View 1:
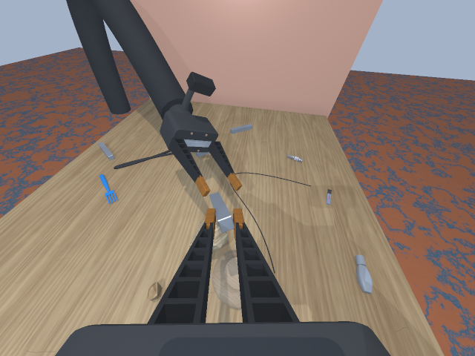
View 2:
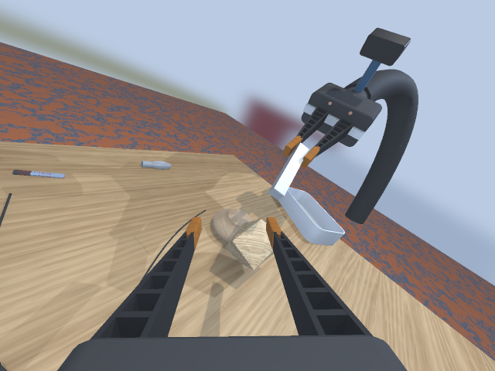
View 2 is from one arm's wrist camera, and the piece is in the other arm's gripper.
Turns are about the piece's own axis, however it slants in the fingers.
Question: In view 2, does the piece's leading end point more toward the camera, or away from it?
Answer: toward
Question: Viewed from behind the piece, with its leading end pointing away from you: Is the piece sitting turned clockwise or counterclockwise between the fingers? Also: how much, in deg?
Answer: 18 degrees counterclockwise
